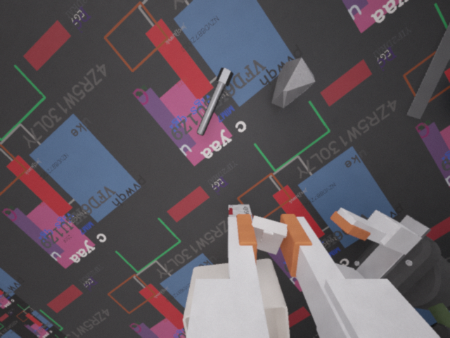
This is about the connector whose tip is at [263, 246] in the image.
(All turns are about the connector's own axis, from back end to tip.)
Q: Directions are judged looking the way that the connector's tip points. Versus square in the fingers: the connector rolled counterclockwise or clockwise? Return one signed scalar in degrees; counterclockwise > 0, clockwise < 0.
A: -18
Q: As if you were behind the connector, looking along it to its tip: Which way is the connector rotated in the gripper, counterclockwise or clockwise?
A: clockwise
